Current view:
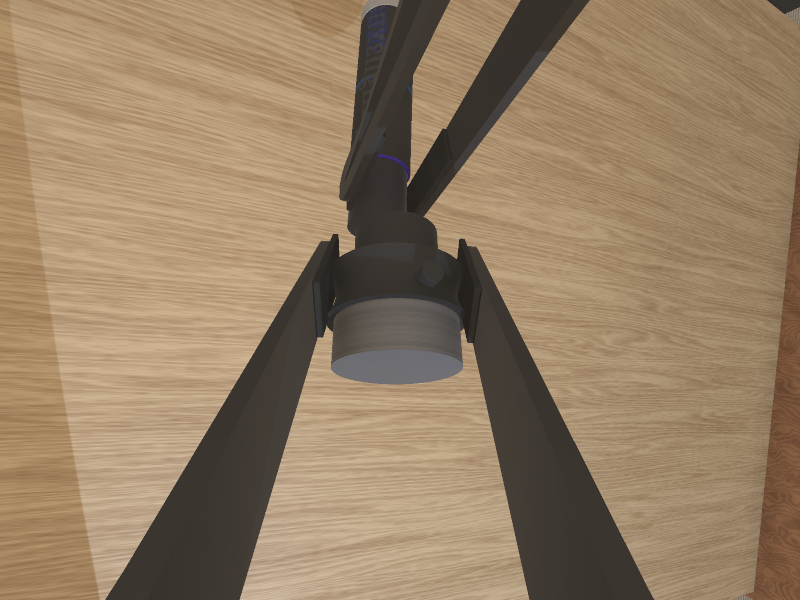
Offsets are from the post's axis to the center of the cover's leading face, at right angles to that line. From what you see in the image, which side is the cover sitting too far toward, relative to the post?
The right
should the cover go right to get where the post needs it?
no
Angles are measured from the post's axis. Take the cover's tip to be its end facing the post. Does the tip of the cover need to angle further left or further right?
Further right
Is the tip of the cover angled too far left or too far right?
Too far left
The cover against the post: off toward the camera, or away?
toward the camera
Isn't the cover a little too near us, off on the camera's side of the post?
Yes
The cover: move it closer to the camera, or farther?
Farther
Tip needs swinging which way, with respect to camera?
Toward the camera.
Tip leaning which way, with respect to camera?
Away from the camera.
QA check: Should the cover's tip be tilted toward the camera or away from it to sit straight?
The tip should be tilted 6° toward the camera.
